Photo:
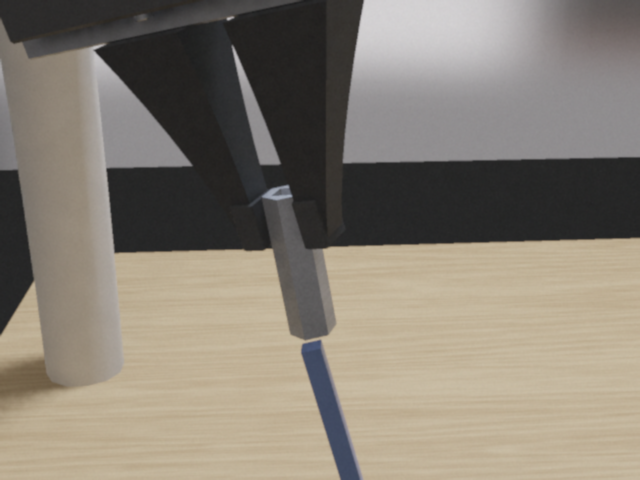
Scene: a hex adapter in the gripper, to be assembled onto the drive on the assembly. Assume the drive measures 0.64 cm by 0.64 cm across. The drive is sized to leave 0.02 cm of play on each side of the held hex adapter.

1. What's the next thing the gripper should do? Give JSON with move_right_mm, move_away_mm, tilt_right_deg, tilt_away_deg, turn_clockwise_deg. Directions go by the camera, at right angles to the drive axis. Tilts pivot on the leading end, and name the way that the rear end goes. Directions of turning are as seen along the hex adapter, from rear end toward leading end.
{"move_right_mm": -2.1, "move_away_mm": 10.2, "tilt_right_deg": -5, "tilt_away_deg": 1, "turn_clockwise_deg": -18}

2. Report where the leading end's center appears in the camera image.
(313, 330)

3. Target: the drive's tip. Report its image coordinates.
(311, 346)

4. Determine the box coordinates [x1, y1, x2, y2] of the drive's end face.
[300, 339, 321, 353]

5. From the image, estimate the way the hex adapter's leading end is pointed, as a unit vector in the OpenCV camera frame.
[0.17, 0.93, 0.33]

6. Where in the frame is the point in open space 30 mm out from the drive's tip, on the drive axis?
(284, 257)

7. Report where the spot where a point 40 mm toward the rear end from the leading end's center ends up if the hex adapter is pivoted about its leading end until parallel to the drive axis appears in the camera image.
(275, 203)

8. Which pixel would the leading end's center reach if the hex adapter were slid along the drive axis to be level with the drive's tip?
(322, 358)
